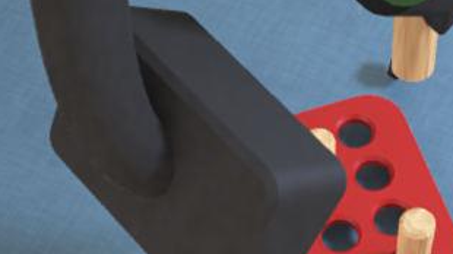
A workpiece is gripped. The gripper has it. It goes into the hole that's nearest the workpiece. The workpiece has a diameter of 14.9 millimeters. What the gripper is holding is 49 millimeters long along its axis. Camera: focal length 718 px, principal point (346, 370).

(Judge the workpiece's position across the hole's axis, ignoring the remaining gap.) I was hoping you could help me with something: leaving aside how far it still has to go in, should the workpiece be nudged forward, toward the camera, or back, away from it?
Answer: forward
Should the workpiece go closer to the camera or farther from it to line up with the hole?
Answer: Closer
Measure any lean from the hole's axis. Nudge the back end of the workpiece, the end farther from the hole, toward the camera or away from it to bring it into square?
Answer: Toward the camera
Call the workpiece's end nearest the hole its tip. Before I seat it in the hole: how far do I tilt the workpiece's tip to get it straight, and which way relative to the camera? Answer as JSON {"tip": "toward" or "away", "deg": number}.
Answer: {"tip": "away", "deg": 5}
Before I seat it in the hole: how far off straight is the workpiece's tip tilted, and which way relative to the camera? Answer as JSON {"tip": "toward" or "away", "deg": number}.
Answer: {"tip": "toward", "deg": 5}
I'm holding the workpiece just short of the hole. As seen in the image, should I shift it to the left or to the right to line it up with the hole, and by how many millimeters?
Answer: To the left, 2.9 mm
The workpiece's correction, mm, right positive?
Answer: -2.9 mm
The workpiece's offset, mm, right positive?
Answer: 2.9 mm
